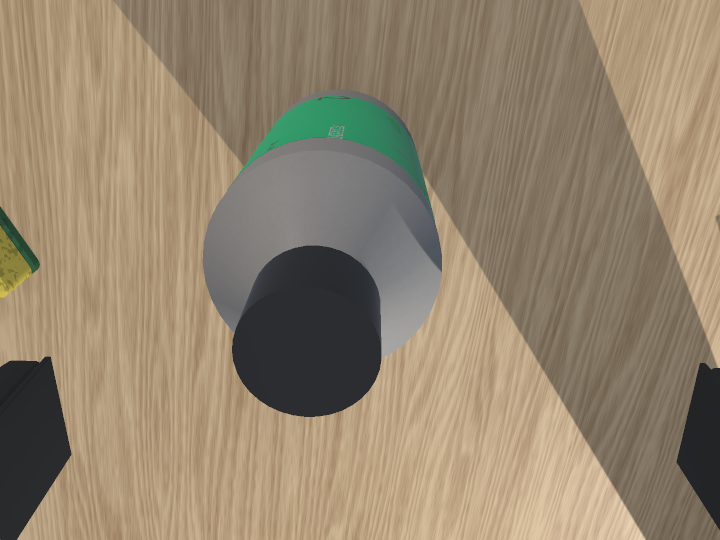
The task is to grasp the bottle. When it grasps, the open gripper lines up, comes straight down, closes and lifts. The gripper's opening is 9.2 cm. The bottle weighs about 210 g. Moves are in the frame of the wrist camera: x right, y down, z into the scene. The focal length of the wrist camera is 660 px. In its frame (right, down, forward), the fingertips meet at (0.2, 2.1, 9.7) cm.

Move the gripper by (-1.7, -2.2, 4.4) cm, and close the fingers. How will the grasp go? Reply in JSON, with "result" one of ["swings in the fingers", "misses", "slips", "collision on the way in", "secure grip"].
{"result": "secure grip"}
